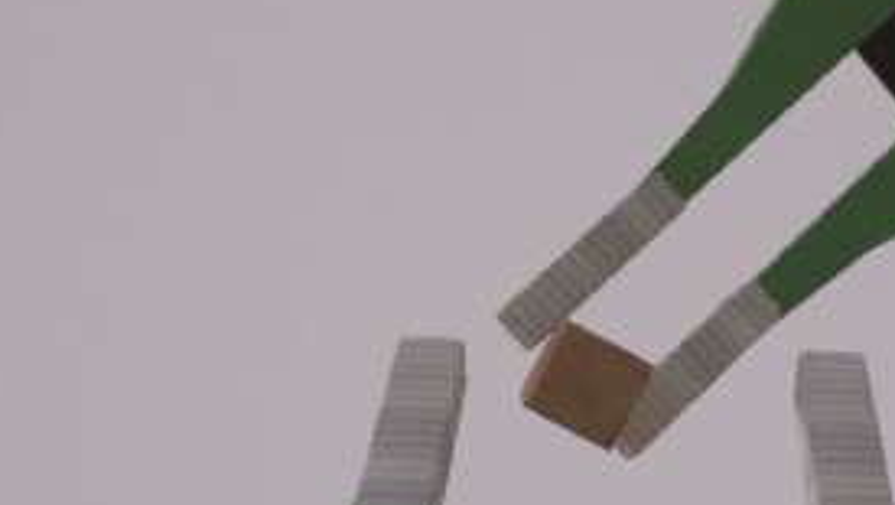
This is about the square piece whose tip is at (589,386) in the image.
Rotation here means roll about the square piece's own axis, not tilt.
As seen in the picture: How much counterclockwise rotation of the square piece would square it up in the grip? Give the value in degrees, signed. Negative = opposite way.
-20
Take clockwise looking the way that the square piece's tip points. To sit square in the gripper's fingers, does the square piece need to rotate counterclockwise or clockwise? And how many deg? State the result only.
Counterclockwise, 20 deg
